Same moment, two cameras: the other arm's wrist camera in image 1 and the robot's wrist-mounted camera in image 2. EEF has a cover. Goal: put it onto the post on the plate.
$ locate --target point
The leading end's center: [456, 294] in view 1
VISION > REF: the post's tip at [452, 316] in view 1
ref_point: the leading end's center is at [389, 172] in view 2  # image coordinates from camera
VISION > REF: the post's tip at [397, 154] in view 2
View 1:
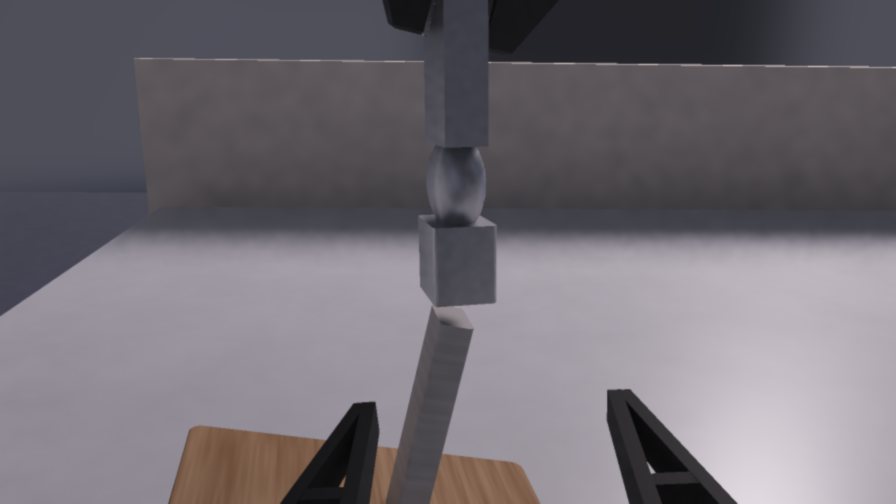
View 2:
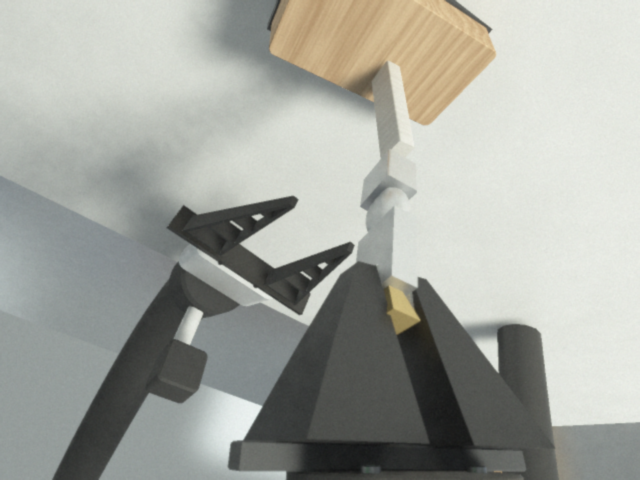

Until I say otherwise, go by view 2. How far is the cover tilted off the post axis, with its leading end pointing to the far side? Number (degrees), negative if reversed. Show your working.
If it were straight, the cover would be seen about 49° from end-on
It's seen about 37° from end-on
Its back end leans 49 - 37 = 12° to the near side, so its leading end points to the far side
Answer: 12

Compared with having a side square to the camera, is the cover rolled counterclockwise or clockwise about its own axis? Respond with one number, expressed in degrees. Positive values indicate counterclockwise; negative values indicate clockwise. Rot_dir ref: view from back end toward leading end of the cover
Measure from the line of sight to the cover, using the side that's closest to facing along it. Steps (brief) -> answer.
Across its leading end, its midline runs from [375, 164] to [402, 180]
Square to the camera, that would run from [372, 172] to [406, 173]
So it's rolled about 33° clockwise
Answer: -33

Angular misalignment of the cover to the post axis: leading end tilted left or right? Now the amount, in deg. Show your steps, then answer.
Leading end at [389, 172]
50 mm back along its center line: [384, 254]
If it were straight, that would be at [401, 268]
The difference has a component of 14.3 px left
At about 2.66 px/mm, that's 14.3 / 2.66 = 5.4 mm
Its back end leans asin(5.4 / 50) = 6° that way, so its leading end points right
Answer: 6° right

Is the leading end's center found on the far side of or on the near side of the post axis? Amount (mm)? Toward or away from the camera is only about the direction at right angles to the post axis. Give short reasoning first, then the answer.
View 2: leading end at [389, 172], post at [397, 154]
View 1: leading end at [456, 294], post at [452, 316]
Let g be the gap along the axis, d the offset away from view 2's camera, and s the offset to the right in view 2
s ≈ -4.7 mm
In view 2 it looks 7.2 mm out along the axis: 0.72 g + 0.69 d + 0.01 s = 7.2
In view 1 it looks 5.5 mm out along the axis: 0.95 g - 0.16 d + 0.26 s = 5.5
Solving: g = 7.5 mm, d = 2.7 mm
Answer: 2.7 mm to the far side

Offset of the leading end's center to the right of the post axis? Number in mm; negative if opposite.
-4.7

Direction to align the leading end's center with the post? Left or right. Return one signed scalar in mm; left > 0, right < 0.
-4.7

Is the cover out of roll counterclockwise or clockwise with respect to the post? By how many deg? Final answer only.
1° counterclockwise
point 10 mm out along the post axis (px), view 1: [461, 280]
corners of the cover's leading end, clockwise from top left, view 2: [389, 147], [417, 164], [389, 194], [362, 180]
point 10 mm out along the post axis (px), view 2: [399, 171]
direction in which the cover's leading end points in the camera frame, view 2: [0.16, -0.73, 0.66]
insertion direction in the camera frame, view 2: [0.00, -0.85, 0.53]
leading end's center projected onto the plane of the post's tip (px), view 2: [387, 160]
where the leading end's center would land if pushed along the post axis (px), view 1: [449, 322]
